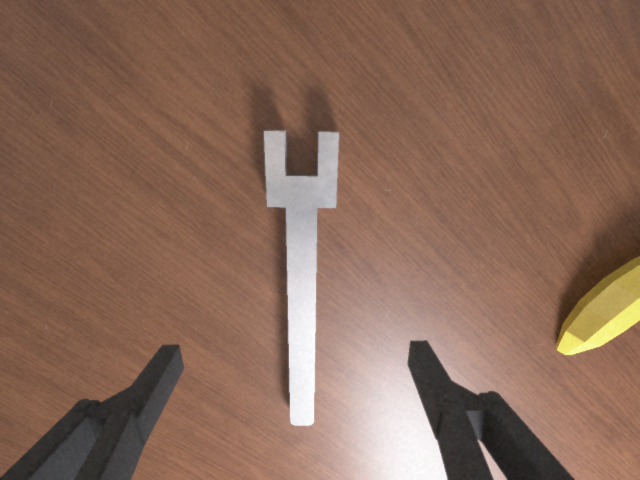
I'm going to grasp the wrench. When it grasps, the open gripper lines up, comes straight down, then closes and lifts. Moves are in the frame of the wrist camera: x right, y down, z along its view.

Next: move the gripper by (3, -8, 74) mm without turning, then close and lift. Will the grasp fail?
No.

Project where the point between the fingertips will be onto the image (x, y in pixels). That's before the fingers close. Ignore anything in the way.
(308, 305)

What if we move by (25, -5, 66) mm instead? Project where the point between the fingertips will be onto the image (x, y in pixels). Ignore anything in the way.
(340, 311)

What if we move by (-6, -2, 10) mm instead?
(284, 342)

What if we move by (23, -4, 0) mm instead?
(345, 346)

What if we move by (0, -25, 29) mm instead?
(299, 291)
